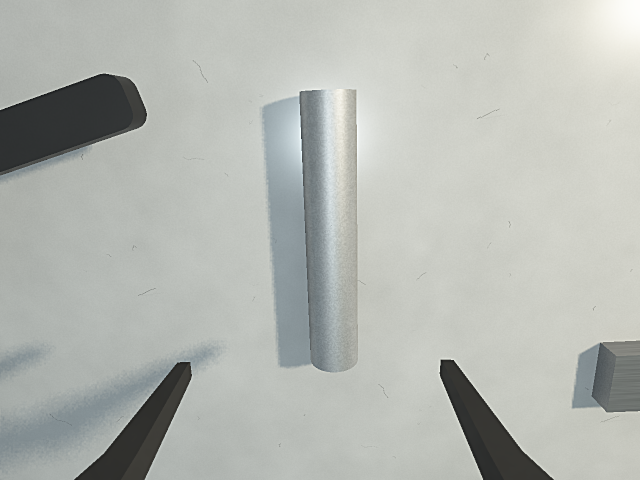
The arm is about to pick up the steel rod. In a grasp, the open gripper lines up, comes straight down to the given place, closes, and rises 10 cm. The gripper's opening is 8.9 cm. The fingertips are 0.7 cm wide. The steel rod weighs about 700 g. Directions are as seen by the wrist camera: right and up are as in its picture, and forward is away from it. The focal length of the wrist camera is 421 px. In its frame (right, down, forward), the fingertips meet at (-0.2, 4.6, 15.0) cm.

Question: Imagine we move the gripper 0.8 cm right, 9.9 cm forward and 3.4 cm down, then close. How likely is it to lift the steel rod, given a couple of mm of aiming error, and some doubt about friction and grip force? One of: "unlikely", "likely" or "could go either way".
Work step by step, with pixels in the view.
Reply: Open fingertips: (255, 375) and (405, 374)
Their height above the table: 1.6 cm
Way in: clear.
Between the pads: nothing. They close 0.6 cm to the side of it.
Answer: unlikely

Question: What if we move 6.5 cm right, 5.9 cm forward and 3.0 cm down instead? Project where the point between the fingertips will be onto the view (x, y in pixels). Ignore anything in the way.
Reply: (448, 391)

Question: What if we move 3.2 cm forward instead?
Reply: (316, 345)
